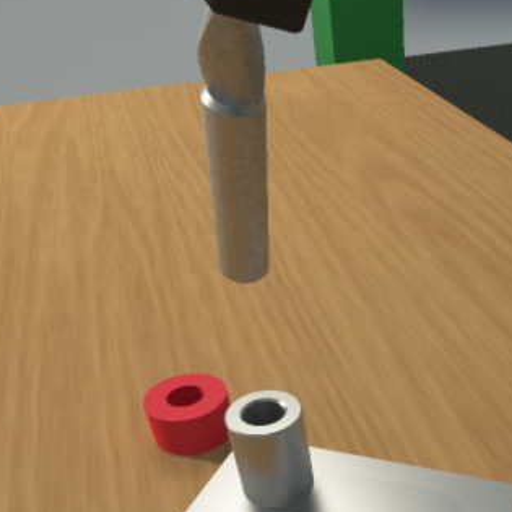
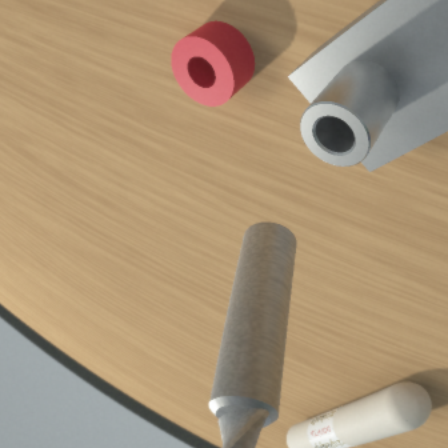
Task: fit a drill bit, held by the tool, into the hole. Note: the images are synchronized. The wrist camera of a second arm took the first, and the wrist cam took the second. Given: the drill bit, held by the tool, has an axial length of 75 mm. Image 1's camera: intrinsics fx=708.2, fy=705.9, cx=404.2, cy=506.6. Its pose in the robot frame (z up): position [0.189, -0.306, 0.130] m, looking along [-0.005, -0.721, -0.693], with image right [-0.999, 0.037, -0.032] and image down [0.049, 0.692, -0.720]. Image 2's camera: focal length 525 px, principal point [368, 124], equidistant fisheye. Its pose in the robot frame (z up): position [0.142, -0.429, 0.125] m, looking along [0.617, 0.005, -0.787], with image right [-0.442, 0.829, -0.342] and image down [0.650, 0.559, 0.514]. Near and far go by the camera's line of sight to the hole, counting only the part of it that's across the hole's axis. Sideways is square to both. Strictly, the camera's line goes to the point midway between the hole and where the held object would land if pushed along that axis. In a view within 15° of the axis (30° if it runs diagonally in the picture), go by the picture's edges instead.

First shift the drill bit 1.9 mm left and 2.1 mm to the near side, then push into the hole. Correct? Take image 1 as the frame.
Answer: Not yet. That move goes the wrong way. Swing the drill bit's rear end 6° left and 20° to the far side, pivoting on its leading end. Move the drill bit 1.9 mm left and 2.1 mm to the far side. Then guide it straight in.
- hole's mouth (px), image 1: [263, 411]
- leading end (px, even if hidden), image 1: [244, 268]
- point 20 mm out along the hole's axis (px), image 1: [246, 330]
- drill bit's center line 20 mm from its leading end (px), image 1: [238, 173]
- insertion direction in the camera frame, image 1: [0.03, 0.72, 0.69]
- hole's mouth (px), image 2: [333, 136]
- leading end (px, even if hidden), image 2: [270, 237]
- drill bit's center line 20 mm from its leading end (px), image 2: [254, 334]
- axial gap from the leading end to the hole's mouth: 33.5 mm
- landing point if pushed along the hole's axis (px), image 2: [344, 133]
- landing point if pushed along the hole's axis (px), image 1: [273, 415]
